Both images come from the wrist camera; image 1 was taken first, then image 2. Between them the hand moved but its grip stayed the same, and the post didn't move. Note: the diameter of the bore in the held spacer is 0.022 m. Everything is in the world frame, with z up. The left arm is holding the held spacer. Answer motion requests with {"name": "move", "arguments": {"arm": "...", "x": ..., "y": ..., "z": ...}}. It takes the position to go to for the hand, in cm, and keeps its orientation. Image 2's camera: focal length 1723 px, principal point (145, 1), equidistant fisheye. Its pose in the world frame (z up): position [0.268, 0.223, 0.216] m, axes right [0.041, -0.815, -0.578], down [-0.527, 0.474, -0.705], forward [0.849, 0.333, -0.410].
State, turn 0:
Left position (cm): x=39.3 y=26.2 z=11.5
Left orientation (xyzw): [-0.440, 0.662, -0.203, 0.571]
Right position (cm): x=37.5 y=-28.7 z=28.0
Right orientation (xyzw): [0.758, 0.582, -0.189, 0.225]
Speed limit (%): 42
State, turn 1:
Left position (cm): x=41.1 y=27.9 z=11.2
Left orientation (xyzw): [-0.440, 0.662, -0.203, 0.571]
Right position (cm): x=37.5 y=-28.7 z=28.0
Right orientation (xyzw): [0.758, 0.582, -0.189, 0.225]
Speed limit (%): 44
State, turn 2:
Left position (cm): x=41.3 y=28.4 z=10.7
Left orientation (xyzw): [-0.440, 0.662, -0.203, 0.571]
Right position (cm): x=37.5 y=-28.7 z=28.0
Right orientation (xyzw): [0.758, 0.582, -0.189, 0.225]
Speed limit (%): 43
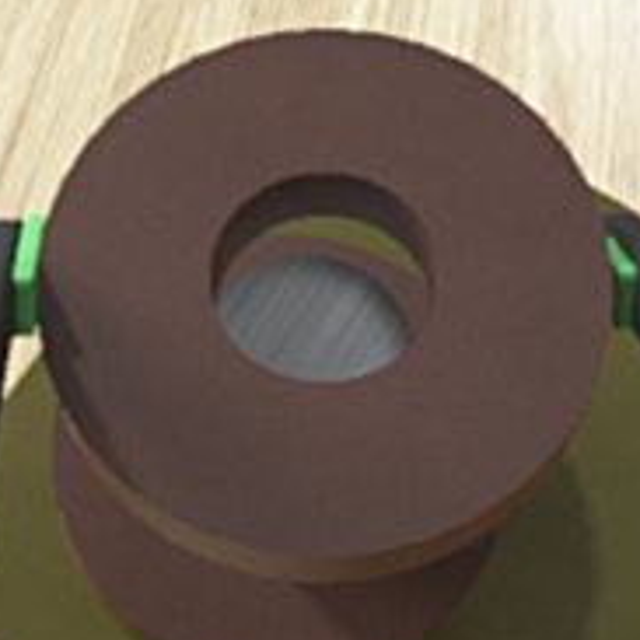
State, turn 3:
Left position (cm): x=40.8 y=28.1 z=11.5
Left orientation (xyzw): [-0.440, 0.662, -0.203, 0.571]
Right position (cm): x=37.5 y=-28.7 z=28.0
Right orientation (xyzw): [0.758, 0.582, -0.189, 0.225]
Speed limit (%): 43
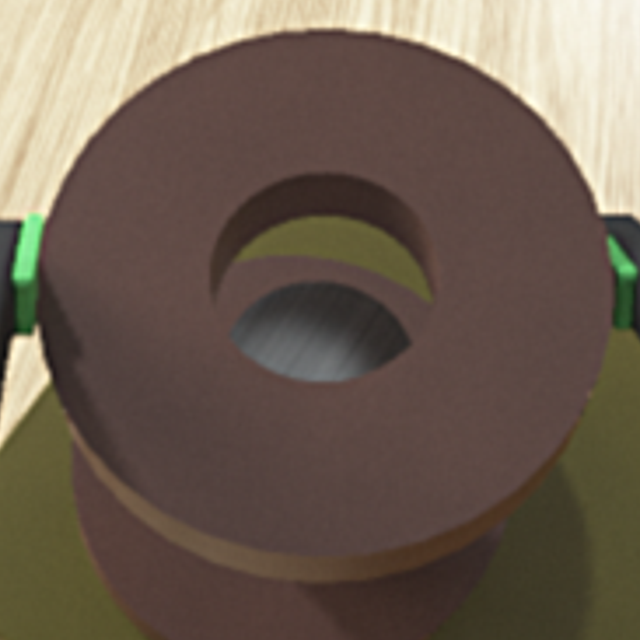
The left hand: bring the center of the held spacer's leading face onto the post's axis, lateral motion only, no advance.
{"name": "move", "arguments": {"arm": "left", "x": 40.6, "y": 28.1, "z": 11.4}}

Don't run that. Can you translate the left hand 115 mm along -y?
{"name": "move", "arguments": {"arm": "left", "x": 40.8, "y": 16.6, "z": 11.5}}
